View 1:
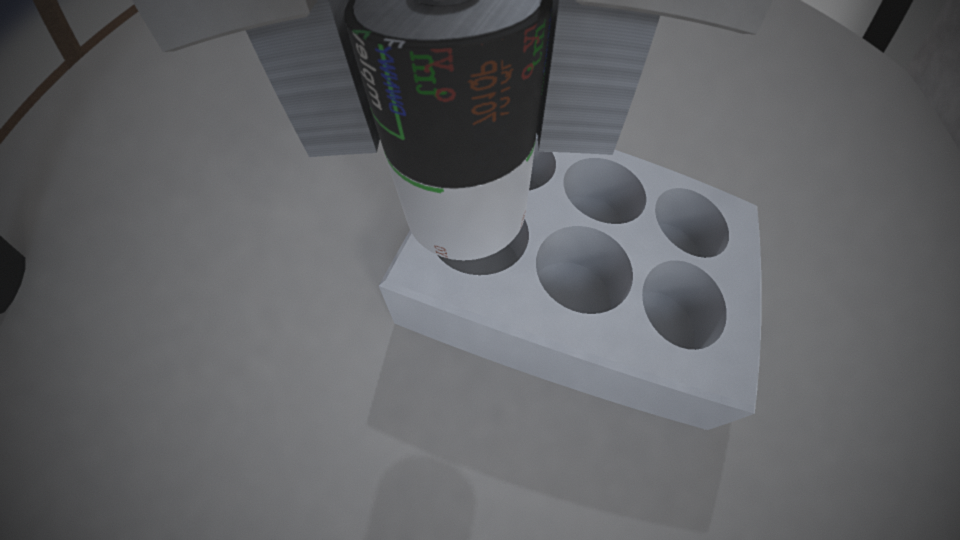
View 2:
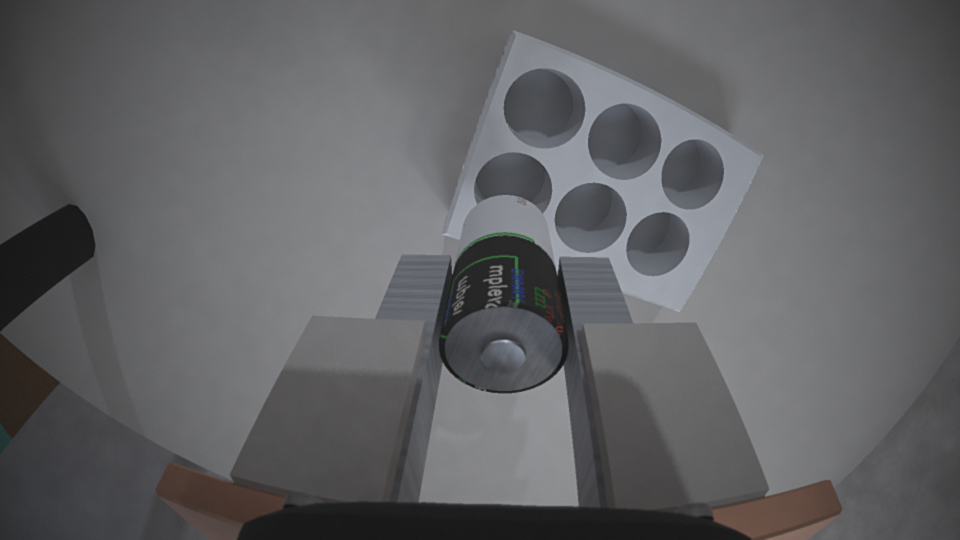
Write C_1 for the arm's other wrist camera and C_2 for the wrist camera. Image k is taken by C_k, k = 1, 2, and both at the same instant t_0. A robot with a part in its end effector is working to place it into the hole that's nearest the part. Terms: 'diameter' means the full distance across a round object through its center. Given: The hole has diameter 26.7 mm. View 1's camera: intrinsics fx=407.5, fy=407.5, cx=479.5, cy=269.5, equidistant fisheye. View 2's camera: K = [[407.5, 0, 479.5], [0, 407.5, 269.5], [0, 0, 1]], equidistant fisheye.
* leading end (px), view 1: (465, 207)
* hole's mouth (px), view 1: (479, 231)
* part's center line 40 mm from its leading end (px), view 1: (452, 52)
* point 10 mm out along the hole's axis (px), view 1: (480, 208)
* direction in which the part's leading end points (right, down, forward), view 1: [0.02, 0.41, 0.91]
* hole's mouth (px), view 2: (513, 190)
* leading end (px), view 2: (505, 234)
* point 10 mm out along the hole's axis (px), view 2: (515, 199)
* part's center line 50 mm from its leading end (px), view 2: (503, 353)
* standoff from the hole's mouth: 20 mm
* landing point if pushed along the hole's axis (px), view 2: (503, 212)
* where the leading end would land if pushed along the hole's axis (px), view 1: (465, 255)

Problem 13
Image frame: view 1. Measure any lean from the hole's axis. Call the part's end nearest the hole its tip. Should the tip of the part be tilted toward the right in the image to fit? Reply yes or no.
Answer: no

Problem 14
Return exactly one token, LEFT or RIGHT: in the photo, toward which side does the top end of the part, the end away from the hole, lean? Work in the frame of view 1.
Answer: LEFT

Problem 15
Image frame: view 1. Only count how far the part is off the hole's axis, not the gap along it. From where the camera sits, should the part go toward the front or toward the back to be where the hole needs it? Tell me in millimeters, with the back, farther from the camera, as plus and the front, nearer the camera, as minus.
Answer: +8 mm

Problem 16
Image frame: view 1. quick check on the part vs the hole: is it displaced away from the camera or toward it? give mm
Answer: toward the camera, 8 mm

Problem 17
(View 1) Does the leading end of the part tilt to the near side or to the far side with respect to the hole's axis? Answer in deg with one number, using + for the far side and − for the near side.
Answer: +5

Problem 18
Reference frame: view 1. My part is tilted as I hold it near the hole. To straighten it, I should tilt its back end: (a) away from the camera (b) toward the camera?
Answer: a

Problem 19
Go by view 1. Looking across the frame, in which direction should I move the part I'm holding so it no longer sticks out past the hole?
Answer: To the right.

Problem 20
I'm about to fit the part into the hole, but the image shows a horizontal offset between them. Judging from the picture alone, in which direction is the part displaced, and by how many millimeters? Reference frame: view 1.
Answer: Left, 3 mm.

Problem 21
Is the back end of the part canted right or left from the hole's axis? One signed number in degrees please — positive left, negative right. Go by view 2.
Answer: +3

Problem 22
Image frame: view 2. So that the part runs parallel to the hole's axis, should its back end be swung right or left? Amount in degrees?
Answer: right, 3°
